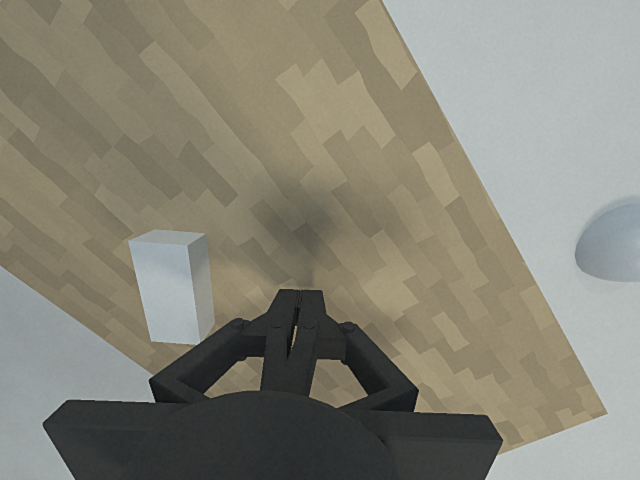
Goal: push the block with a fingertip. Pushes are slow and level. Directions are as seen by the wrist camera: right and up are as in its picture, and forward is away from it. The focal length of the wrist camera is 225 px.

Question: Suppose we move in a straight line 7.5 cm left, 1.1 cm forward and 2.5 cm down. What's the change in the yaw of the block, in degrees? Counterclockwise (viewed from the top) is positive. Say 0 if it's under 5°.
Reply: -43
